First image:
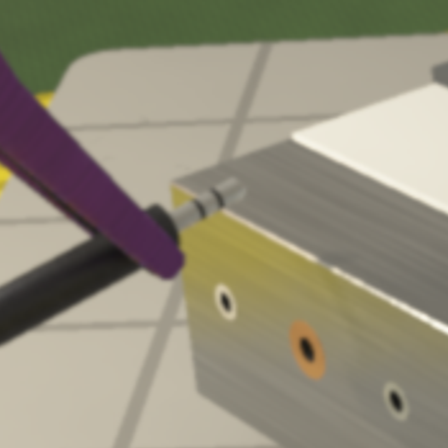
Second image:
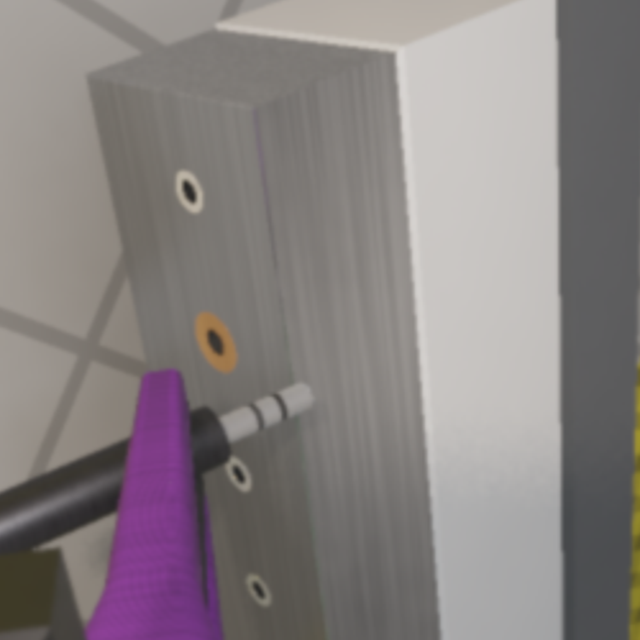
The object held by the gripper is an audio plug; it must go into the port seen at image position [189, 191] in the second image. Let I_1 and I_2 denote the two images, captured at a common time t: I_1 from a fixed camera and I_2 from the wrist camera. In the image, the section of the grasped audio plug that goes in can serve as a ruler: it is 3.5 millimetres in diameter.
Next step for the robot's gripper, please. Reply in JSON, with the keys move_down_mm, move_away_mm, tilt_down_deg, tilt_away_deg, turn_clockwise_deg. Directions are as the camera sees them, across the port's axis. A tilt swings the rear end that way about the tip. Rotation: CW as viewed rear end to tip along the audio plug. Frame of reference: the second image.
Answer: {"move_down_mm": -31.5, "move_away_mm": 15.9, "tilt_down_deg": 4, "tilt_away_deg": -8, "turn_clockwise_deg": 0}
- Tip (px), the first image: [239, 186]
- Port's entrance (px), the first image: [225, 302]
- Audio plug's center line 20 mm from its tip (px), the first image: [133, 244]
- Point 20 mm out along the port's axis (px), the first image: [122, 342]
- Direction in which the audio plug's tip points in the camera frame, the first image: [0.78, -0.44, 0.45]
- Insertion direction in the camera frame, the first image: [0.80, -0.30, 0.51]
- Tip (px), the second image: [308, 394]
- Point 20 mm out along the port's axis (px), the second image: [71, 241]
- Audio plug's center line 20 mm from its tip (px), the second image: [173, 452]
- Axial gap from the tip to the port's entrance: 6.4 mm
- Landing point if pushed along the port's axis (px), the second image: [344, 374]
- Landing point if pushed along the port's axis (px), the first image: [274, 174]
